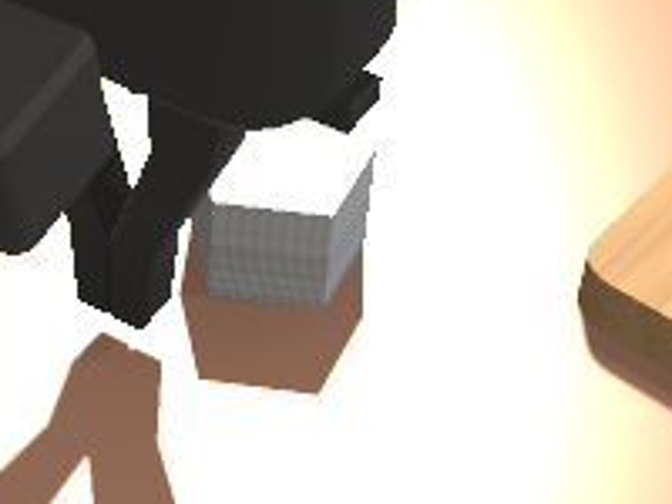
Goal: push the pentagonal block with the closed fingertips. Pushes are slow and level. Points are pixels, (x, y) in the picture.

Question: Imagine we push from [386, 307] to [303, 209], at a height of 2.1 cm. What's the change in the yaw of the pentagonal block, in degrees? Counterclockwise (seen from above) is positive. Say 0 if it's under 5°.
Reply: 0
